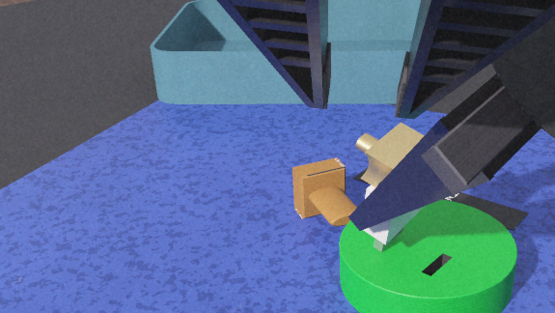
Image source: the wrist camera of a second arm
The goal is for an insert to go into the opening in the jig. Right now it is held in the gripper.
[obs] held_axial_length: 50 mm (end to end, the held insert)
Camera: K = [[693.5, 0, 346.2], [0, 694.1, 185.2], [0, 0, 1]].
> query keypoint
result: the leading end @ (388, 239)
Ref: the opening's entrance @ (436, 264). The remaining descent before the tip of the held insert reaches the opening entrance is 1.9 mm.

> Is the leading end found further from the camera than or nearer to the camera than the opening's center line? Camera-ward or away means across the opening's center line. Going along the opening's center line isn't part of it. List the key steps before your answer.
Leading end at (388, 239), opening at (436, 264)
Gap along the axis ≈ 1.9 mm
Pushed straight in, it lands at (388, 243)
Its miss has a component of 18.8 px further from the camera
Scale that way ≈ 1.42 px/mm
Offset = 18.8 / 1.42 = 13.2 mm
Answer: Further
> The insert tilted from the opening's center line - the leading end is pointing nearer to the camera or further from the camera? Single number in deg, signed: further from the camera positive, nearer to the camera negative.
16
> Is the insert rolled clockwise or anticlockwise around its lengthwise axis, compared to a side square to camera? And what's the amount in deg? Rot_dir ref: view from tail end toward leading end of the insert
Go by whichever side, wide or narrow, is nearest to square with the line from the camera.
26° clockwise
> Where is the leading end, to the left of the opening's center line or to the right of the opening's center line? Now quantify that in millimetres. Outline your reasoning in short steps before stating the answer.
Leading end at (388, 239), opening at (436, 264)
Gap along the axis ≈ 1.9 mm
Pushed straight in, it lands at (388, 243)
Its miss has a component of 49.6 px to the left
Scale that way ≈ 2.49 px/mm
Offset = 49.6 / 2.49 = 19.9 mm
Answer: 19.9 mm left
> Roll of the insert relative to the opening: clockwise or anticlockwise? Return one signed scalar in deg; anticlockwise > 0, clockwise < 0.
1
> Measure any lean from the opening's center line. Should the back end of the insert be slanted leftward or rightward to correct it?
It should be slanted leftward.
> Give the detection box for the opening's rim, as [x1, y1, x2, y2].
[420, 253, 452, 276]
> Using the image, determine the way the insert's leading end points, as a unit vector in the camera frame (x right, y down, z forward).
[-0.10, 0.69, 0.72]
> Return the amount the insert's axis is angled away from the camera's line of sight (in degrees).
40
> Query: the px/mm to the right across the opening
2.6
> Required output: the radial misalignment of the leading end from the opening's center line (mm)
23.9
